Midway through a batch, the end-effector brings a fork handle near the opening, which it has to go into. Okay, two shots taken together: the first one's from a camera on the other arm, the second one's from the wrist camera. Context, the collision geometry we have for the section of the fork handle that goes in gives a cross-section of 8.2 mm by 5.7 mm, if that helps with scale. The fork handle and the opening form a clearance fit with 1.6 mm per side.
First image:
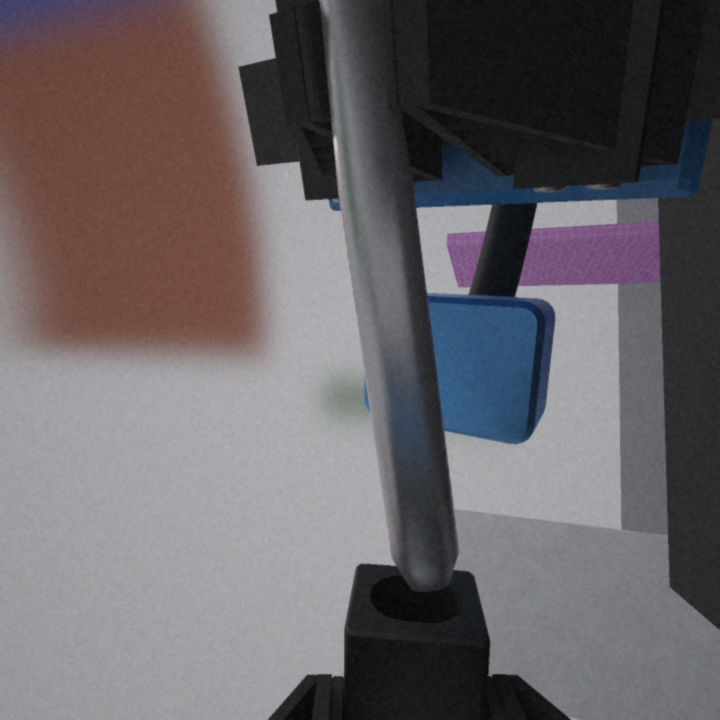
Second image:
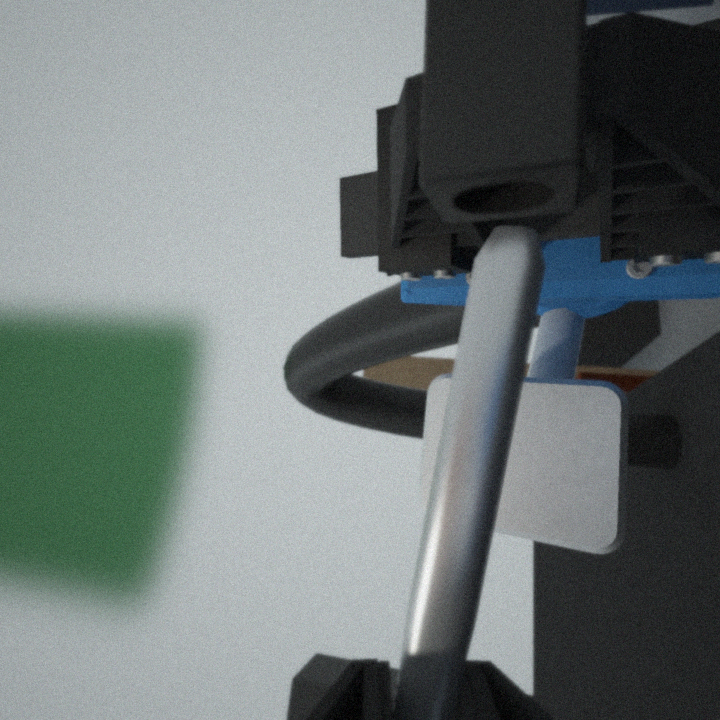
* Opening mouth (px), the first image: (415, 597)
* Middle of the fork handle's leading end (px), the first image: (429, 582)
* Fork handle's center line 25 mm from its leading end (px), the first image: (401, 381)
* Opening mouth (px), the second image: (501, 199)
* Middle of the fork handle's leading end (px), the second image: (515, 230)
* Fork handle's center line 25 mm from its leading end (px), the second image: (475, 436)
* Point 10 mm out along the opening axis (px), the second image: (499, 284)
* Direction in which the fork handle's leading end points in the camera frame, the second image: [0.18, -0.98, -0.03]
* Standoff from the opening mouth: 3.3 mm
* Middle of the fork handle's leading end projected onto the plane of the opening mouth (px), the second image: (516, 203)
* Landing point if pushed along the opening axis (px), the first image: (428, 607)
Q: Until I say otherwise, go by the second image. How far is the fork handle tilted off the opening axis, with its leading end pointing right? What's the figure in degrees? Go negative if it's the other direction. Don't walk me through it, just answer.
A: 9.1
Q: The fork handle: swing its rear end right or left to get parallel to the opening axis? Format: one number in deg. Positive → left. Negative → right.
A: -9.1
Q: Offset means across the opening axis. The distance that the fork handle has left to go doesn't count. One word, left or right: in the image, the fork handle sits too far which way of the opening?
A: right
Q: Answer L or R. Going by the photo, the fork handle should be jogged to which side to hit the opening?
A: L
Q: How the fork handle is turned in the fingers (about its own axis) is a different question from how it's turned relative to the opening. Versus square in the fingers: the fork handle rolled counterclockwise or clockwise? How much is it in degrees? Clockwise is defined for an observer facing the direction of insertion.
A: 27.0 degrees counterclockwise
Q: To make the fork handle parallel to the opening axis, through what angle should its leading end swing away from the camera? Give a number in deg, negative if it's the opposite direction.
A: 1.0
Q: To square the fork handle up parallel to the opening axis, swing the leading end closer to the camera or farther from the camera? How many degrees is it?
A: 1.0 degrees farther
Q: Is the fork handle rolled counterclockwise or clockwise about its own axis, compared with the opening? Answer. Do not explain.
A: Counterclockwise
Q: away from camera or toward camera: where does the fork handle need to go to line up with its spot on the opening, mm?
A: toward camera, 1.6 mm
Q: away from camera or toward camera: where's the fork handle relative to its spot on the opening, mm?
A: away from camera, 1.6 mm
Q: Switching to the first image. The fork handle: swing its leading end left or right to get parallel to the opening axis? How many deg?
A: 9.1 degrees left
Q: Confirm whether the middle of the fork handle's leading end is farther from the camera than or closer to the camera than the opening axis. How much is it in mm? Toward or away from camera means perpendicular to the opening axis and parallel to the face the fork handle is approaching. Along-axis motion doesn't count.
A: 1.6 mm closer
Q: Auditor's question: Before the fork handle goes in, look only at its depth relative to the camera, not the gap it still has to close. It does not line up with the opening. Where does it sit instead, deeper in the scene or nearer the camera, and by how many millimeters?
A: Nearer the camera, 1.6 mm
